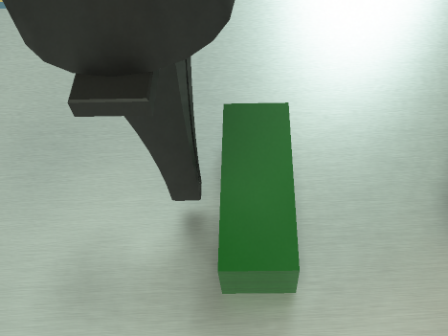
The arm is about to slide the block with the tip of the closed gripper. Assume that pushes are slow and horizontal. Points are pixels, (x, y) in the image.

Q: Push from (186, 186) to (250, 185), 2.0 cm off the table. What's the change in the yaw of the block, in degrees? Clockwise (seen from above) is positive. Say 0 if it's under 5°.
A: 0
